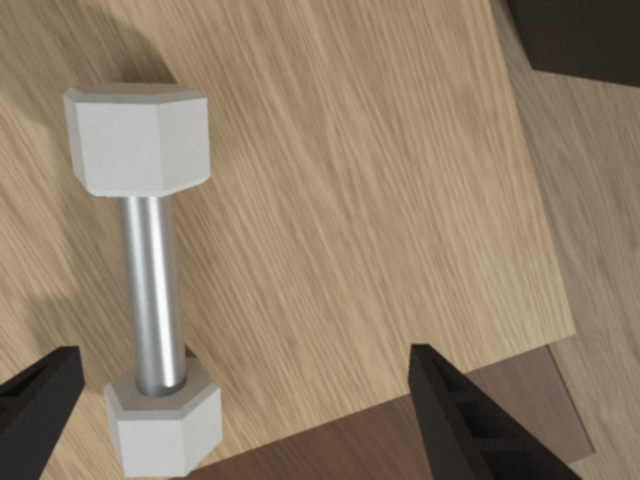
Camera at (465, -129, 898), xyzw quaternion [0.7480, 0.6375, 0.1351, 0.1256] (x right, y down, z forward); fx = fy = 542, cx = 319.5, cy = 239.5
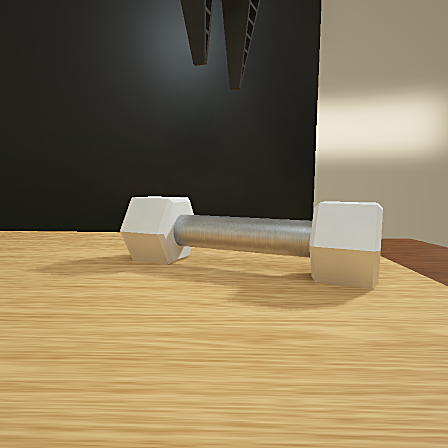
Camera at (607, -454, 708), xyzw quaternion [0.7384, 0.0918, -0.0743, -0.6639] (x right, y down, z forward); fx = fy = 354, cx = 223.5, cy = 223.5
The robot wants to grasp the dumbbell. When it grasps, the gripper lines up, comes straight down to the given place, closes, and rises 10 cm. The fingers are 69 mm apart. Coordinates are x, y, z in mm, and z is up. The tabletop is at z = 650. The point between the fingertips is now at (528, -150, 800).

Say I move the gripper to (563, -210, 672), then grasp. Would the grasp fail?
No.

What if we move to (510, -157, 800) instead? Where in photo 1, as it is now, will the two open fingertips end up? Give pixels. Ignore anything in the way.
(17, 295) and (364, 294)

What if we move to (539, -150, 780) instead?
(123, 356) and (398, 354)

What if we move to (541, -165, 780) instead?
(66, 370) and (339, 368)
